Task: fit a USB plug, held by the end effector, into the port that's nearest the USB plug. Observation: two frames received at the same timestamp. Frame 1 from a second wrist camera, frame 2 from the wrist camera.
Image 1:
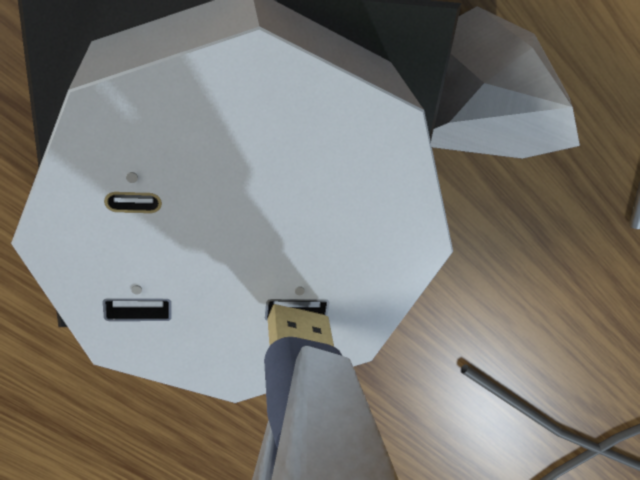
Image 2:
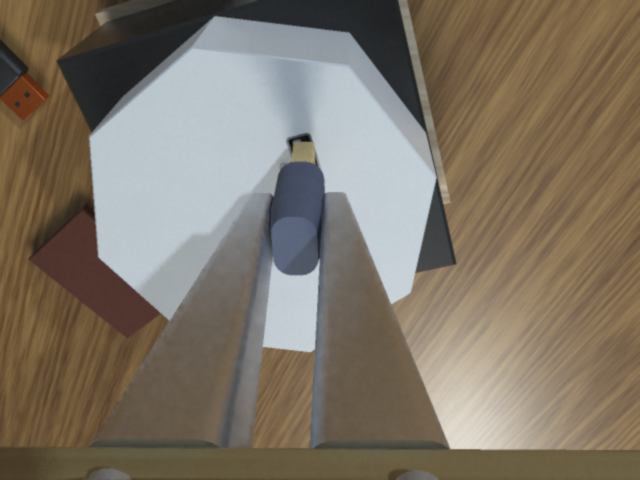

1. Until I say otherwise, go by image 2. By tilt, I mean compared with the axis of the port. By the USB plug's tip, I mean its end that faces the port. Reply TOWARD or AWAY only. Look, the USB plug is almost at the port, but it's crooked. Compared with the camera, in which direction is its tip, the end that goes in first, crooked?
TOWARD
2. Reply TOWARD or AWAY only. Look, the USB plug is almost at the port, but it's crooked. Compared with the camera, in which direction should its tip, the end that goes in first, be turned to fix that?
AWAY
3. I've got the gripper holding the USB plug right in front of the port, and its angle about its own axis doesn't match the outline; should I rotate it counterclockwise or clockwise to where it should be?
Rotate it 15° counterclockwise.
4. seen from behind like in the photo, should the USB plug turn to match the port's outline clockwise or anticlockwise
anticlockwise
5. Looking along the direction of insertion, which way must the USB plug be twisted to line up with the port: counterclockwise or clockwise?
counterclockwise
